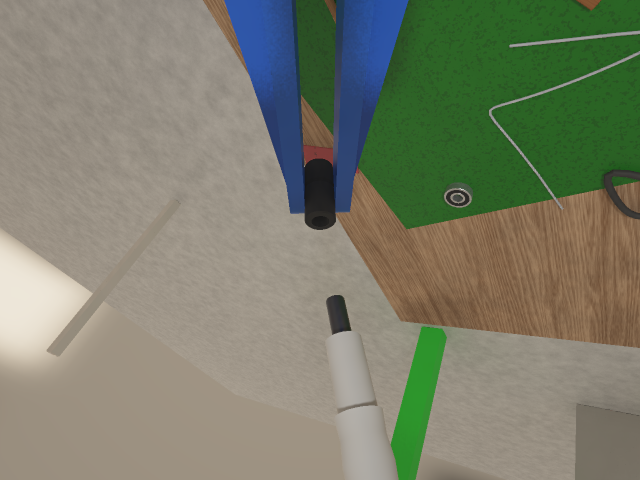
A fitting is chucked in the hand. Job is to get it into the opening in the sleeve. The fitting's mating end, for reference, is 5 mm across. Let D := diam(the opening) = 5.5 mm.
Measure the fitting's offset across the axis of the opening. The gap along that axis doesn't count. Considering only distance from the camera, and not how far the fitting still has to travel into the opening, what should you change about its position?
Move it farther from the camera

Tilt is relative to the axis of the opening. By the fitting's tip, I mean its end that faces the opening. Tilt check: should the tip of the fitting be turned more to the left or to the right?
right

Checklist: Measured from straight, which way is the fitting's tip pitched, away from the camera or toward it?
The tip is pitched 5° away from the camera.

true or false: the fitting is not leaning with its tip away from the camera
false

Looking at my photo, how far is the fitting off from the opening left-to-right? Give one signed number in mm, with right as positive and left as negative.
+3.2 mm

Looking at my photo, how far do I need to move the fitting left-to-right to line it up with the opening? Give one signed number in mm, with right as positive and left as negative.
-3.2 mm

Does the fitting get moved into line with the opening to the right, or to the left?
left
